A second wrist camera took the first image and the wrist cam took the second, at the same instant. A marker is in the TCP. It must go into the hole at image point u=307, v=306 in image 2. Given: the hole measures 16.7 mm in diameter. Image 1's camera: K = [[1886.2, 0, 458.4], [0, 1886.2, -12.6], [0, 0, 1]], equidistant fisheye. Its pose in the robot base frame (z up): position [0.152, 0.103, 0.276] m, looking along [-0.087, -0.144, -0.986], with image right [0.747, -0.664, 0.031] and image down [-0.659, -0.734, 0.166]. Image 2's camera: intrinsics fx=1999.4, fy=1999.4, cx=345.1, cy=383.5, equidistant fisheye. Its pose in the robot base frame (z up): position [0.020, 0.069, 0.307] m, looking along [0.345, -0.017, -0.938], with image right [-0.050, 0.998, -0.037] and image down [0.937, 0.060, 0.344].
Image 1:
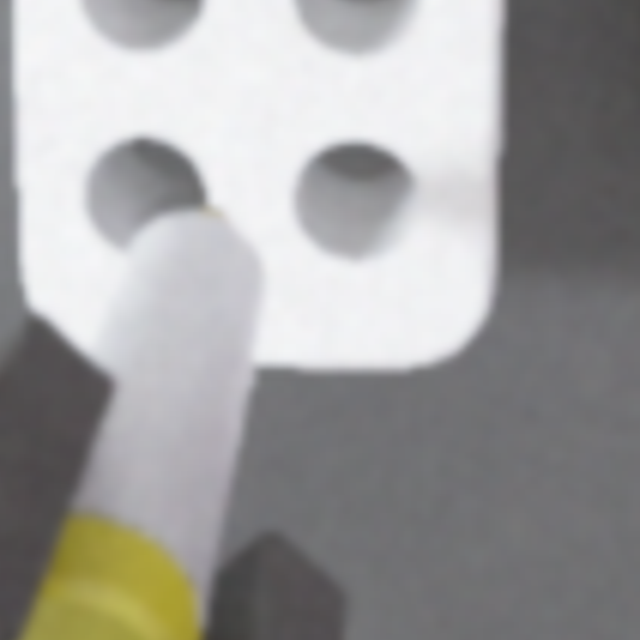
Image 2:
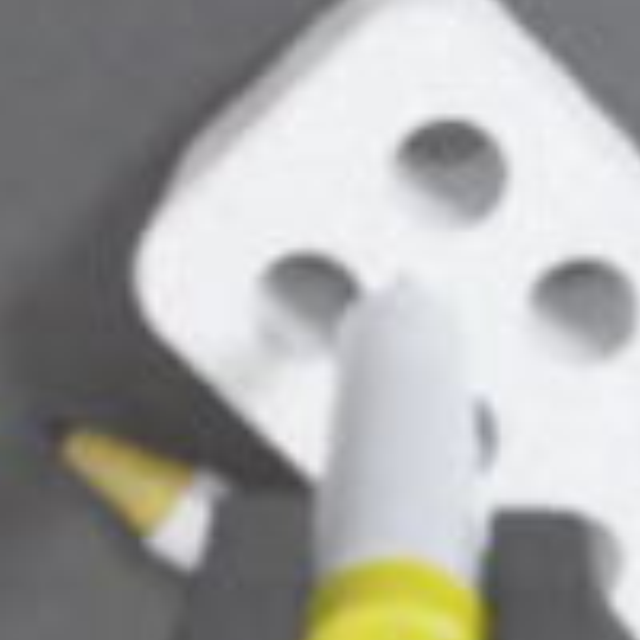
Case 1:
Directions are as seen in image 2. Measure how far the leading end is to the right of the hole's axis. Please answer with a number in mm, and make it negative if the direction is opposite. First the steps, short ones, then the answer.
Leading end at (404, 277), hole at (307, 306)
Gap along the axis ≈ 15.0 mm
Pushed straight in, it lands at (405, 244)
Its miss has a component of 91.3 px to the right
Scale that way ≈ 7.38 px/mm
Offset = 91.3 / 7.38 = 12.4 mm
Answer: 12.4
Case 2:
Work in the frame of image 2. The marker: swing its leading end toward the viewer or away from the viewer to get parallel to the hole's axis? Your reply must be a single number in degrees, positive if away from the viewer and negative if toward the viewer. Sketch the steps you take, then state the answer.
If it were straight, the marker would be seen about 17° from end-on
It's seen about 17° from end-on
Its rear end leans 17 - 17 = 0°
Answer: 0
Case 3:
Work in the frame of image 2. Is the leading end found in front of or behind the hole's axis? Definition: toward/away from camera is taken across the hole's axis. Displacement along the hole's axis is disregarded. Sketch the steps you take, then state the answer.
Image 2: leading end at (404, 277), hole at (307, 306)
Image 1: leading end at (219, 210), hole at (355, 201)
Let g be the gap along the axis, d the offset away from image 2's camera, and s the offset to the right in image 2
s ≈ 12.4 mm
In image 2 it looks -5.8 mm out along the axis: 0.31 g + 0.95 d - 0.07 s = -5.8
In image 1 it looks 2.4 mm out along the axis: 0.28 g - 0.66 d - 0.69 s = 2.4
Solving: g = 15.2 mm, d = -10.2 mm
Answer: In front
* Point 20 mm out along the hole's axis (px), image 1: (351, 249)
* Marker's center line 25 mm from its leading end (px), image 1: (197, 276)
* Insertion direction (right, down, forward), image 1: [-0.03, -0.17, 0.99]
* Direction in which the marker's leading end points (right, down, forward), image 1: [-0.03, -0.17, 0.99]
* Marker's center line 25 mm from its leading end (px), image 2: (402, 340)
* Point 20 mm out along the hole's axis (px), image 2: (298, 354)
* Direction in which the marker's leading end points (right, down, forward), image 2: [0.04, -0.34, 0.94]
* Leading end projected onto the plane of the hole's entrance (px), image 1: (230, 176)
